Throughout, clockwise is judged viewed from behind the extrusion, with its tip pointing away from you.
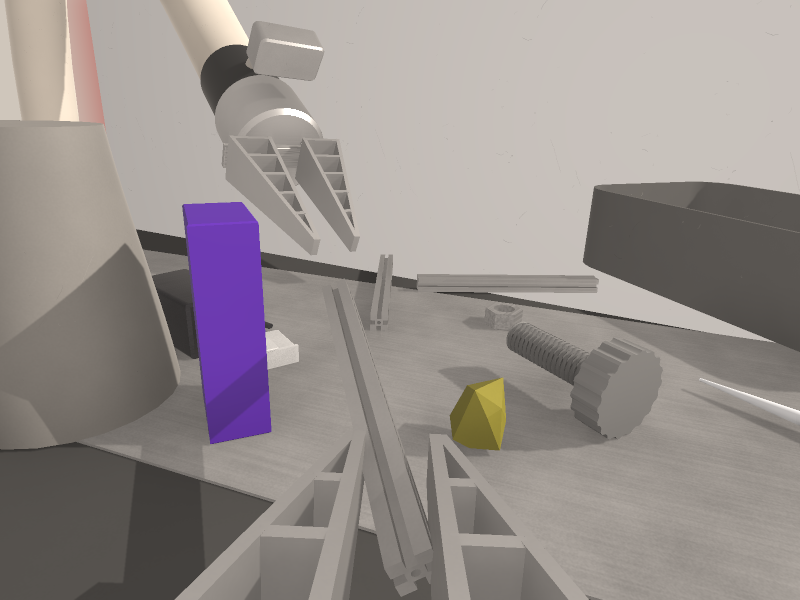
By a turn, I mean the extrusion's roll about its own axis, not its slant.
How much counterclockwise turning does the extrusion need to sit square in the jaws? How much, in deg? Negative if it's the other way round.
-21
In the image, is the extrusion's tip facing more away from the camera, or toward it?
away
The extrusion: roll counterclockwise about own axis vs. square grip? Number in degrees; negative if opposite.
21
